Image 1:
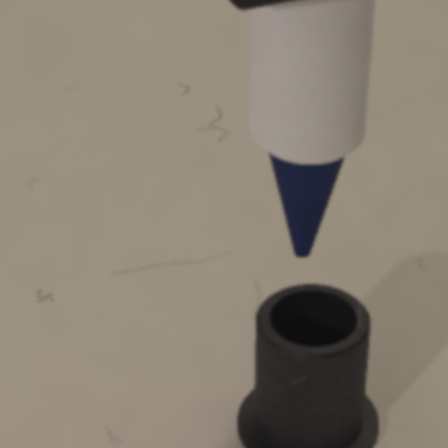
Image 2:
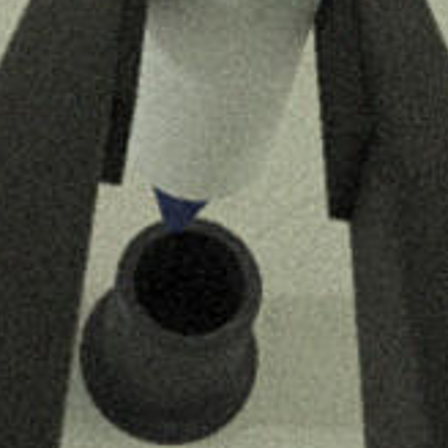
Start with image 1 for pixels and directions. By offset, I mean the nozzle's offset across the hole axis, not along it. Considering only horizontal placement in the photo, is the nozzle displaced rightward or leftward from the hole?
It's displaced leftward.
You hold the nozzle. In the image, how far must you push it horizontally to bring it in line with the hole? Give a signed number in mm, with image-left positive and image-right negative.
-1.6 mm
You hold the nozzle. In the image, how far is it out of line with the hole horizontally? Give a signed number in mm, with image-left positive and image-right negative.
+1.6 mm
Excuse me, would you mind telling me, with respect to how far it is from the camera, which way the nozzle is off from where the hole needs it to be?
Too near the camera
